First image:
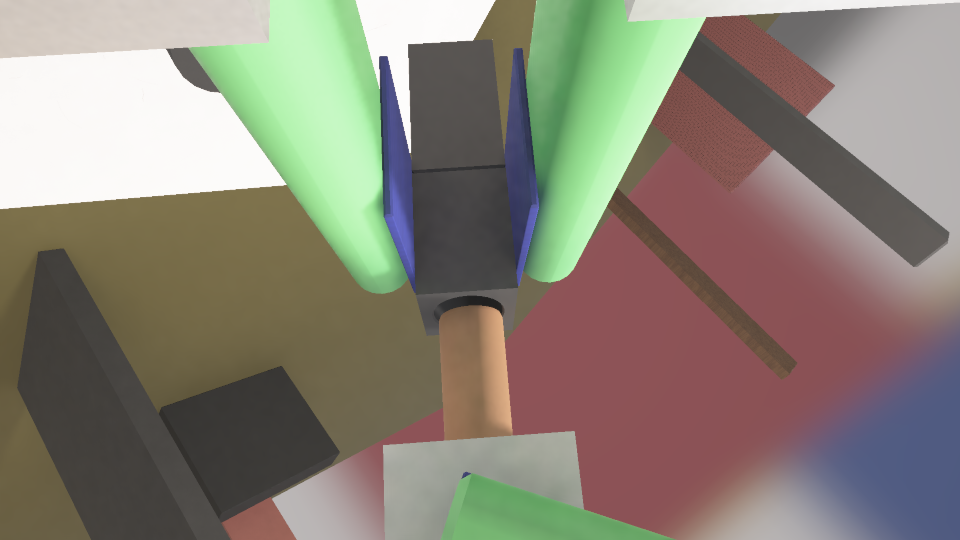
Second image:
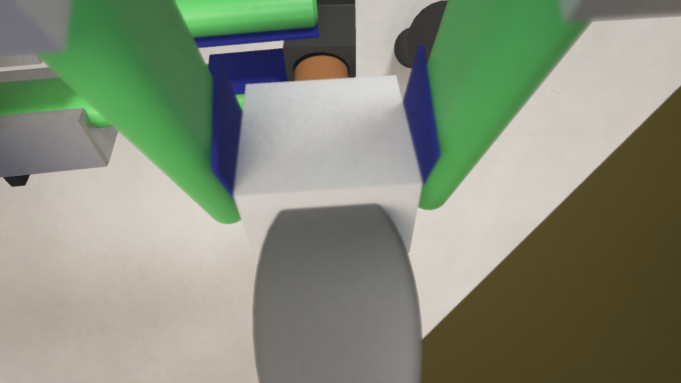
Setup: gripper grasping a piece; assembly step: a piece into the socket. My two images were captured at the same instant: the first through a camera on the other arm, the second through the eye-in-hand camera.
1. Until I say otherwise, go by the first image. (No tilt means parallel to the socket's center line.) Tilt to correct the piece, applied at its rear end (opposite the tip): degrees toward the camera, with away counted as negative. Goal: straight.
5°
